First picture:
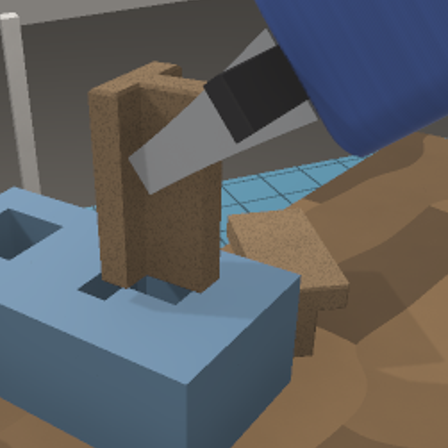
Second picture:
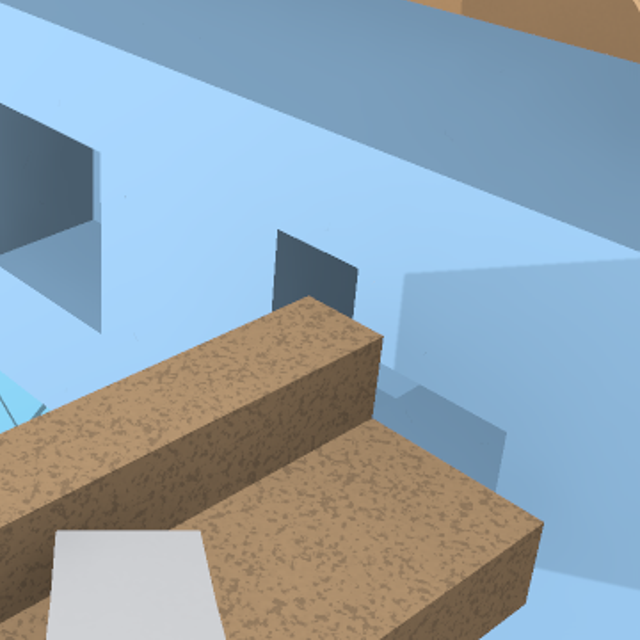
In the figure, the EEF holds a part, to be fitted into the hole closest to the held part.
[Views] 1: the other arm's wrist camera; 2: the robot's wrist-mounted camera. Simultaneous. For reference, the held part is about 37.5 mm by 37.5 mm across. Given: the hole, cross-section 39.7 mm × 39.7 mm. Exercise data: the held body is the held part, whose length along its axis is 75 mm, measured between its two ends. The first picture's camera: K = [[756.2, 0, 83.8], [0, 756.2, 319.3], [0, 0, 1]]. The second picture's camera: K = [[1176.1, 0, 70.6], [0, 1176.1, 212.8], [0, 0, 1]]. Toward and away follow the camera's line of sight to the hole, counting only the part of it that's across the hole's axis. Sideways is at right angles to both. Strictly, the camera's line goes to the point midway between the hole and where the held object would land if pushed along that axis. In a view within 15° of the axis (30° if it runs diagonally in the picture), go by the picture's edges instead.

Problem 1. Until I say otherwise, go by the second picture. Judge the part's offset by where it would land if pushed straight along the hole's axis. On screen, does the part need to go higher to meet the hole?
Yes
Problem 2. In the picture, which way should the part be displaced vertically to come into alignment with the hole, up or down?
Up
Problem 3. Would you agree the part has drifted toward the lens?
Yes
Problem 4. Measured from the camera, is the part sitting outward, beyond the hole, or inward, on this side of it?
Inward
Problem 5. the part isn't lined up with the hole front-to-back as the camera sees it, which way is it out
forward, toward the camera
